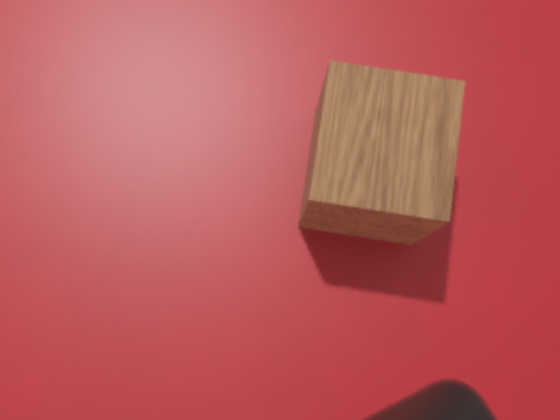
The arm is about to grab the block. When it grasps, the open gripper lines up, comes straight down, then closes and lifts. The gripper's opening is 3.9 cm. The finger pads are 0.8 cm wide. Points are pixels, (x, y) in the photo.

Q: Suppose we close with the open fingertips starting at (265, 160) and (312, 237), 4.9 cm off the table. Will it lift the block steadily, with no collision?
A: No
